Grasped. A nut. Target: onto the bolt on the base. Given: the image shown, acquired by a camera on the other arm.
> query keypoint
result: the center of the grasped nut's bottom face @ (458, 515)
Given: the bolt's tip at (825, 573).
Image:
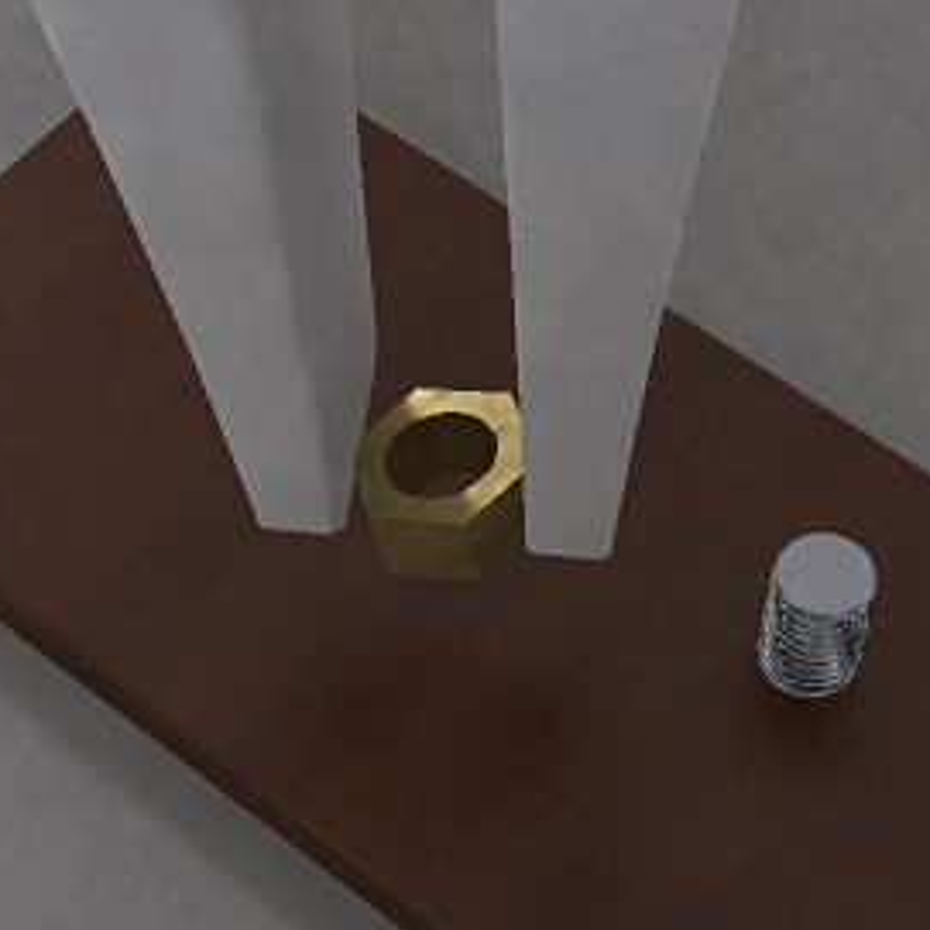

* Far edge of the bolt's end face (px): (828, 531)
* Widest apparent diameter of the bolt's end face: 104 px
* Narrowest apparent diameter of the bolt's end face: 85 px
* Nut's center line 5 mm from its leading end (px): (440, 456)
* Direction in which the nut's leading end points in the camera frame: [0.26, 0.60, 0.76]
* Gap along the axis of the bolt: 2.5 mm
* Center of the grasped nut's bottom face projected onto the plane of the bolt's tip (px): (458, 539)
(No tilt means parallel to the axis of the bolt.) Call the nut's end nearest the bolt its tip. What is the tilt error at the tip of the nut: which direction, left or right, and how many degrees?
Right, 13.0°
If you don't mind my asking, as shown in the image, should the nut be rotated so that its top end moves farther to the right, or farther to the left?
Its top end should move 13.0° farther to the right.
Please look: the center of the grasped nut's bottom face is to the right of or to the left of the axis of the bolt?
Left
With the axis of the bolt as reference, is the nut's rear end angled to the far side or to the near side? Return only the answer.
Far side
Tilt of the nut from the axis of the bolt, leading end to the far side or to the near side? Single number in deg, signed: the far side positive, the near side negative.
-6.1
